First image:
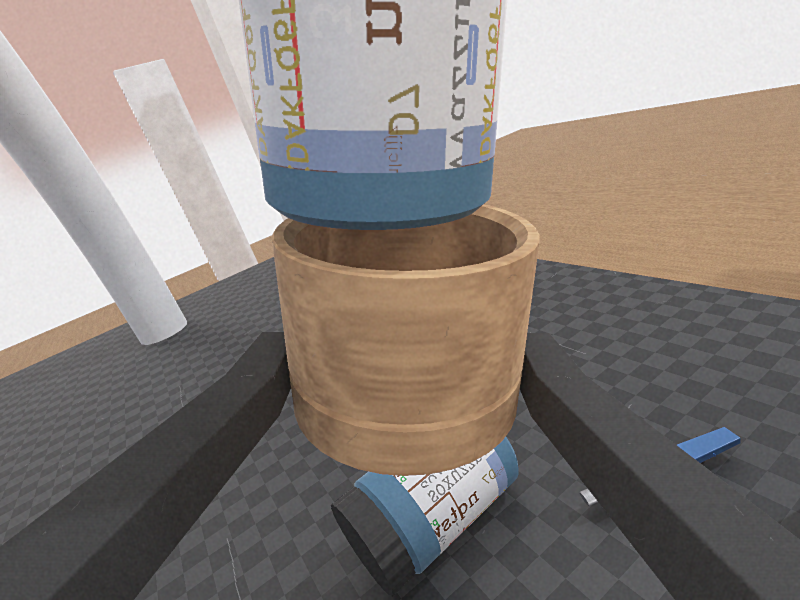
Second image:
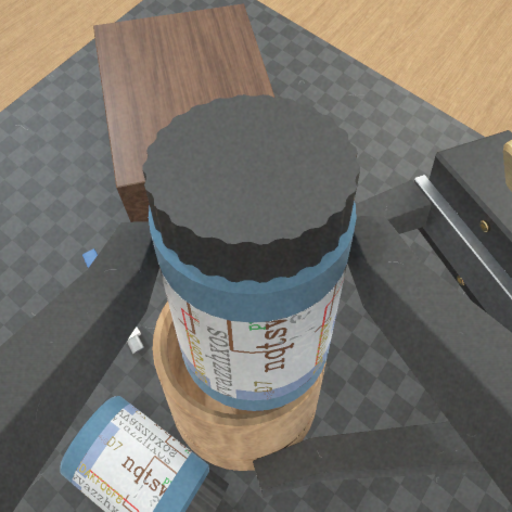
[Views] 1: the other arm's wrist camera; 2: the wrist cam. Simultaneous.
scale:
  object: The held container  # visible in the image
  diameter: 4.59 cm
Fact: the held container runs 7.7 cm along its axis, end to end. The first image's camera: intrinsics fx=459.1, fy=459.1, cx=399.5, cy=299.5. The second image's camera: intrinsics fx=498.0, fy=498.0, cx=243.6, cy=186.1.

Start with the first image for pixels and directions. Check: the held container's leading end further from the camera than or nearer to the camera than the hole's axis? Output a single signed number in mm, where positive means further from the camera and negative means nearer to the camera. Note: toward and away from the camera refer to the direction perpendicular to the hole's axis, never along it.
-3.0
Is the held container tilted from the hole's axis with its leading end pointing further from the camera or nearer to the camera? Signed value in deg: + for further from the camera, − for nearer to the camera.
0
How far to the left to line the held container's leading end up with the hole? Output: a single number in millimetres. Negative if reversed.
-5.6
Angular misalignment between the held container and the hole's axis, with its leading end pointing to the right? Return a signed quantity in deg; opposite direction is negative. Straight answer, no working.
0
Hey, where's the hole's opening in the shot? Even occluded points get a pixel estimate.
x=405, y=226
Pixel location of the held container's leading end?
x=379, y=200
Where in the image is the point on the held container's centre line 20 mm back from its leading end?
x=376, y=96
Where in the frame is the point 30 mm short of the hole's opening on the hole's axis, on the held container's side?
x=405, y=75
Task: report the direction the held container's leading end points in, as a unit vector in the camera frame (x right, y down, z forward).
[0.00, 0.90, 0.43]
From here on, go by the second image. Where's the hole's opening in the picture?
x=240, y=335
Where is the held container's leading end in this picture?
x=254, y=337
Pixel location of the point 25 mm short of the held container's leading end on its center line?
x=253, y=295
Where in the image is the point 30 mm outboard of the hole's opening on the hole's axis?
x=236, y=285
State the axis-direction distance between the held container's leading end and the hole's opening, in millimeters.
6.5
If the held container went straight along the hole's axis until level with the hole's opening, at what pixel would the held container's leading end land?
x=254, y=347
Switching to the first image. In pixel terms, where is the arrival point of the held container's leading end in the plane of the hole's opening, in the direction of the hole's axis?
x=379, y=230
